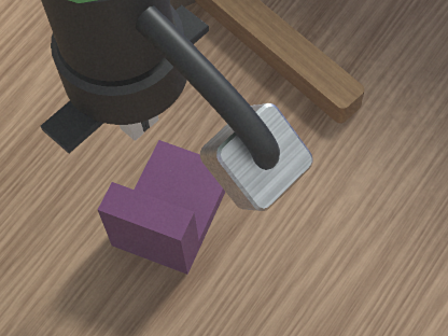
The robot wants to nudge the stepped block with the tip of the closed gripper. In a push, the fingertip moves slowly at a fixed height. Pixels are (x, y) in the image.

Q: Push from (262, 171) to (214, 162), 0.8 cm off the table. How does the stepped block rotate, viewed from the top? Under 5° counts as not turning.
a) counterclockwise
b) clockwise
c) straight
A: a
